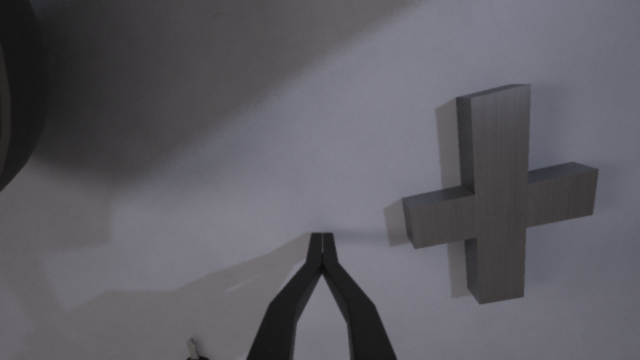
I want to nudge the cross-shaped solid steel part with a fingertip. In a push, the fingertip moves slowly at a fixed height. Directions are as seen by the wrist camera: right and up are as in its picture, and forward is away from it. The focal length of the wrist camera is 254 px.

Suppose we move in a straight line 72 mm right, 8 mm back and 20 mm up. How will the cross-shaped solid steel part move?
It slides along with almost no turn.
